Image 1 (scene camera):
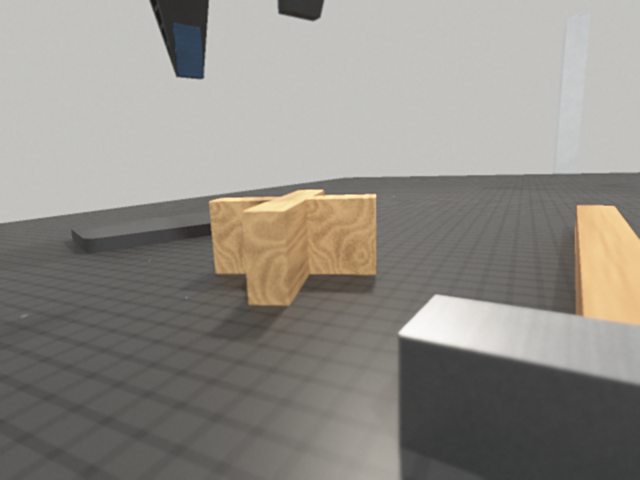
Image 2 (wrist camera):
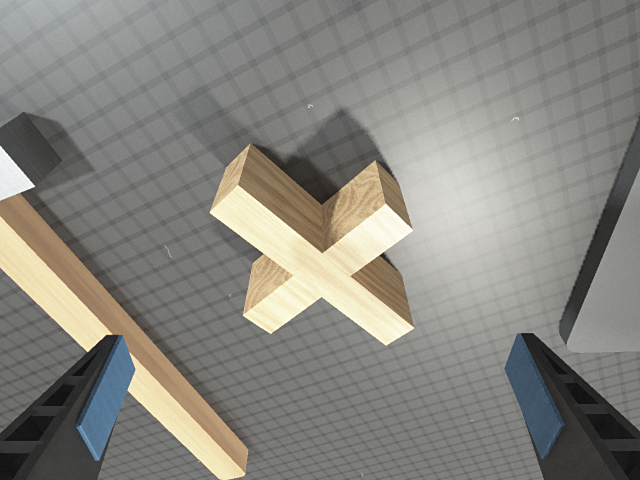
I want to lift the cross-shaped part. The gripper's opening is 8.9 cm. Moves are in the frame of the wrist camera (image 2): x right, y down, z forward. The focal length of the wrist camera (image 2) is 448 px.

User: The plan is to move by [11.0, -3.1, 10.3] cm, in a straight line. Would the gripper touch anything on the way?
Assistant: Yes.
